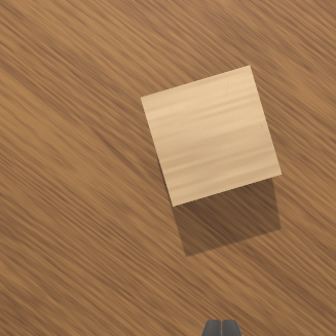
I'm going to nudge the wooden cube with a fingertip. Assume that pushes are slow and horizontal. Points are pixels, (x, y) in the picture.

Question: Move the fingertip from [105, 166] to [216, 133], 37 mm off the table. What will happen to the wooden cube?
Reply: It slides along with almost no turn.

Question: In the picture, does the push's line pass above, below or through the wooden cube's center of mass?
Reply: Through it

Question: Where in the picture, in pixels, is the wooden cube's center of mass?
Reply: [212, 133]

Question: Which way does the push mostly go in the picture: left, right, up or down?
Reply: right
